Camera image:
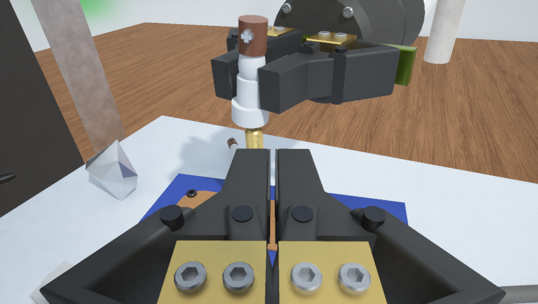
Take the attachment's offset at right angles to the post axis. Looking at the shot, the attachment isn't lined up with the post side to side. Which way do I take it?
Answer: Right
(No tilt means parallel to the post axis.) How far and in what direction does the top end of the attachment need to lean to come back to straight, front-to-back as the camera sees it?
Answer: 5° away from the camera
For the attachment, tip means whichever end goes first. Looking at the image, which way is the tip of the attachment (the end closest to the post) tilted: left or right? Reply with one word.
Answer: left
